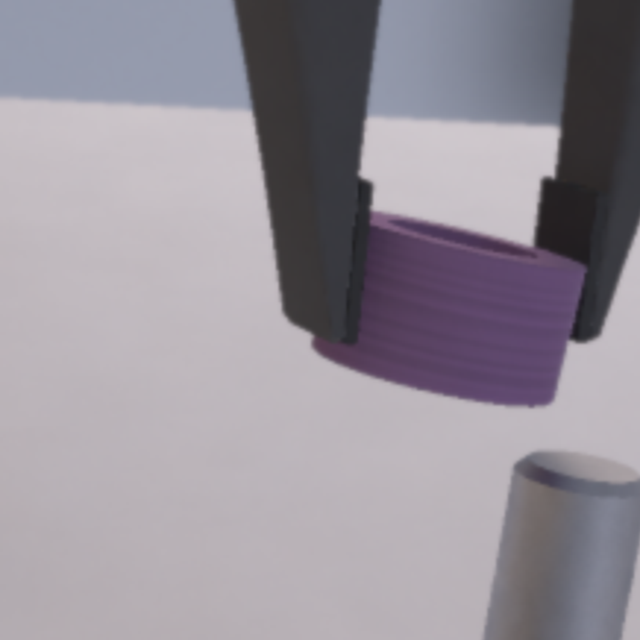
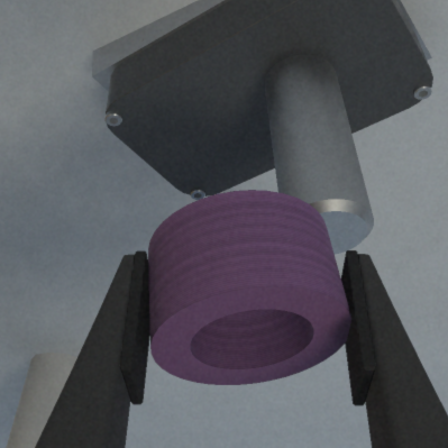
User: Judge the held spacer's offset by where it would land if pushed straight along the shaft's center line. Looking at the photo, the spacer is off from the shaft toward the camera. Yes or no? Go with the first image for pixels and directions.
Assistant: Yes
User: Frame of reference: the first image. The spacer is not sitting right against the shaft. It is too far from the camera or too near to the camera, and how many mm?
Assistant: Too near to the camera, by 3 mm.
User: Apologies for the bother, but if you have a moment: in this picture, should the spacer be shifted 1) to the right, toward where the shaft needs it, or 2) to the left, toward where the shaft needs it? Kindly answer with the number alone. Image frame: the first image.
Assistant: 1
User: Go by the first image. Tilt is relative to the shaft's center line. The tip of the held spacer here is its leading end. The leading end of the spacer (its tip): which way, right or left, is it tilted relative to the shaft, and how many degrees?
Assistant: Left, 3°
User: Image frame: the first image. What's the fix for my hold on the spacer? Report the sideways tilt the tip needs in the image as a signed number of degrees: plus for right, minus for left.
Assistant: 3°
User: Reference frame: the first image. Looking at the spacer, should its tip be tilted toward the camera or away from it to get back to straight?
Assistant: away
